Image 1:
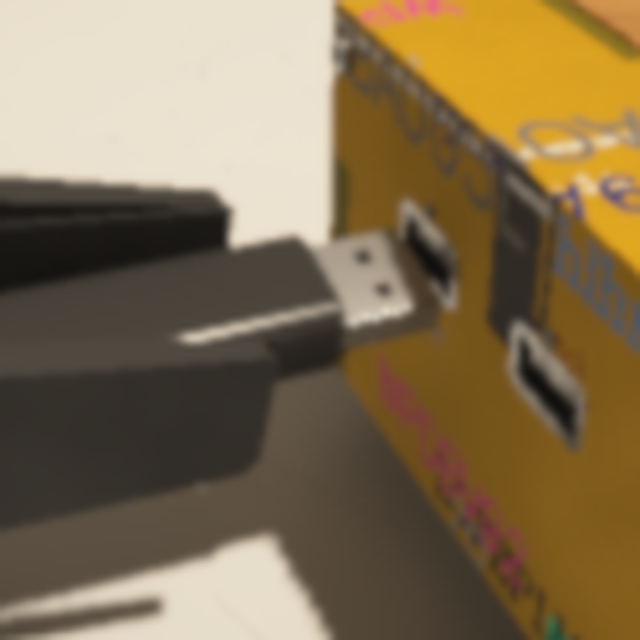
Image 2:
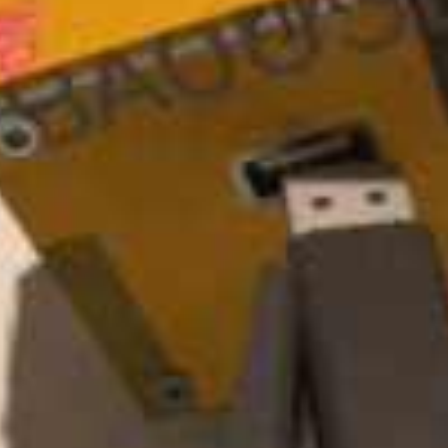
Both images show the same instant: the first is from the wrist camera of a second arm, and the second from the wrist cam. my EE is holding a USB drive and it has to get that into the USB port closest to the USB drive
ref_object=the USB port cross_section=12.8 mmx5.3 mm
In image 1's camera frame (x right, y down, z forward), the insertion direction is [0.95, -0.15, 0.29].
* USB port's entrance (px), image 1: (428, 253)
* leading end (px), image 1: (416, 277)
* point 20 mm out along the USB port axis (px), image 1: (258, 283)
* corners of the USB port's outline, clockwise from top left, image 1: (406, 208), (453, 259), (451, 301), (405, 248)
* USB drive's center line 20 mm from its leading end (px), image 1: (248, 315)
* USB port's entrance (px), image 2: (307, 164)
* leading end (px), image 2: (340, 180)
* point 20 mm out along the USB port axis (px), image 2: (320, 305)
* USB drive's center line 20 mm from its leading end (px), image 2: (372, 319)
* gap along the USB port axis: 2.7 mm
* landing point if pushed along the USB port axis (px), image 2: (338, 163)
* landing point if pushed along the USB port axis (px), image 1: (439, 273)

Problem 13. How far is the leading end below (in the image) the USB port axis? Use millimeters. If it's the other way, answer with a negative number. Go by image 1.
2.4

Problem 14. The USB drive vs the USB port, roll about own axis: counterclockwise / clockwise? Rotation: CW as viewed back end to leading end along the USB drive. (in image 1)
clockwise

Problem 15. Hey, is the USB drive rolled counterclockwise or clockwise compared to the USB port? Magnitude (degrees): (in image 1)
17 degrees clockwise

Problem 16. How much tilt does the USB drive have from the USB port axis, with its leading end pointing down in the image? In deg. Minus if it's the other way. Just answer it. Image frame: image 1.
-2

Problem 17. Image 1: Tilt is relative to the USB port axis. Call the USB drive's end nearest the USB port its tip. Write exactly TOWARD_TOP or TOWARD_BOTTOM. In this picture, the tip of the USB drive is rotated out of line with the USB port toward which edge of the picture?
TOWARD_TOP

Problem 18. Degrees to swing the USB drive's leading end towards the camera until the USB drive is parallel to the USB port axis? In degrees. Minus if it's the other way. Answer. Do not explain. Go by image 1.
4

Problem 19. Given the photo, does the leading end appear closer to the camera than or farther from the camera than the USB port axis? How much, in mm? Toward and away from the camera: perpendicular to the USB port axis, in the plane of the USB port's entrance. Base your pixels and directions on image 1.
2.1 mm closer

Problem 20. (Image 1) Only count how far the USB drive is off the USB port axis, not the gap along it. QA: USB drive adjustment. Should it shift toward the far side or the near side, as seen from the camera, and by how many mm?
Far side, 2.1 mm

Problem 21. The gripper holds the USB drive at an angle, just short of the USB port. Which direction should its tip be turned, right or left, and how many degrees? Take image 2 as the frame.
Right, 4 degrees

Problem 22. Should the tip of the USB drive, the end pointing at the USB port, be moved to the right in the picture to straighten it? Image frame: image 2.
Yes
